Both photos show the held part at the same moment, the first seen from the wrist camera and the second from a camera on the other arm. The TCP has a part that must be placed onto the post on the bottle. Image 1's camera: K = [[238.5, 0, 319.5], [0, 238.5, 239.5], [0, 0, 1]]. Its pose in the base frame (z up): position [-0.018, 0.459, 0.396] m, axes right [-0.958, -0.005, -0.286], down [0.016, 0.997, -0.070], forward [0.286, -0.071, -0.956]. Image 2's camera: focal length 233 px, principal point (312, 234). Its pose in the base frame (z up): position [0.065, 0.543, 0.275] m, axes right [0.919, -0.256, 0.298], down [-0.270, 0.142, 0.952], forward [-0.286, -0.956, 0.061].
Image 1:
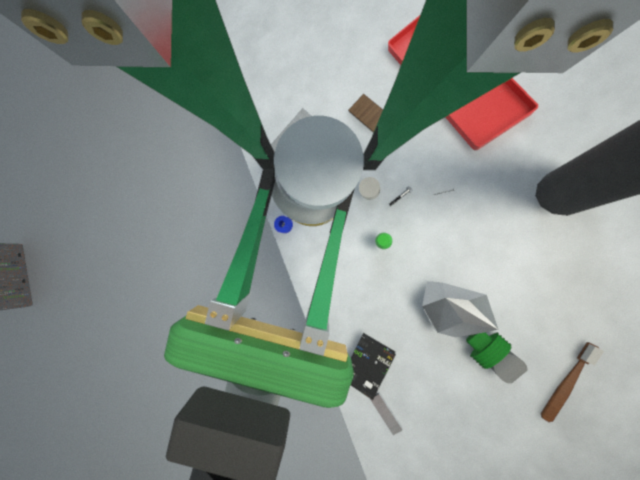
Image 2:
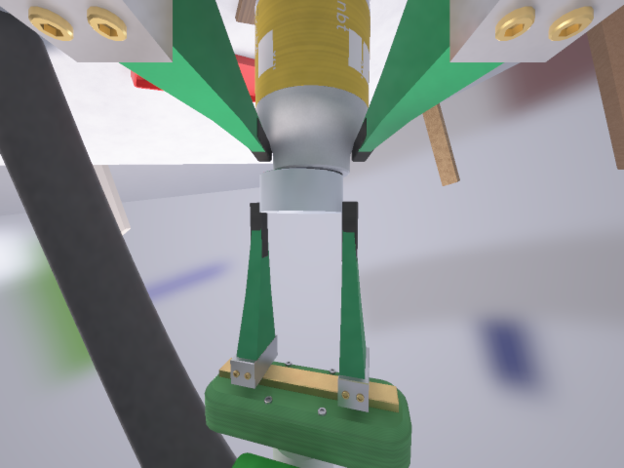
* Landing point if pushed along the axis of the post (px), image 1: (318, 171)
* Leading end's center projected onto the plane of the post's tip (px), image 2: (301, 175)
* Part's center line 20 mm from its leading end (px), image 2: (301, 209)
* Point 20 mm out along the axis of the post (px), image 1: (308, 162)

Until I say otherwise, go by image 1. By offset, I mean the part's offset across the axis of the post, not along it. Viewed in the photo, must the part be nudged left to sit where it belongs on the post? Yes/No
Yes

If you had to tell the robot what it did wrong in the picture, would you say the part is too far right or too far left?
I'd say it's too far right.

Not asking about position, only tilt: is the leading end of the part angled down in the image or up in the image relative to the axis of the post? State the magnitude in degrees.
0°
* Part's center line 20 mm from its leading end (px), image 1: (319, 161)
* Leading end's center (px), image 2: (301, 177)
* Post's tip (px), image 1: (309, 171)
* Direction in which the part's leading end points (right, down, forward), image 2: [0.01, -1.00, -0.06]
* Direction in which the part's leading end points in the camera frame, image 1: [-0.01, -0.02, 1.00]
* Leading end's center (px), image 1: (318, 170)
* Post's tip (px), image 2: (311, 174)

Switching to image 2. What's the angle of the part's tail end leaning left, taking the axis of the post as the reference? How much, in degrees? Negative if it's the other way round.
0
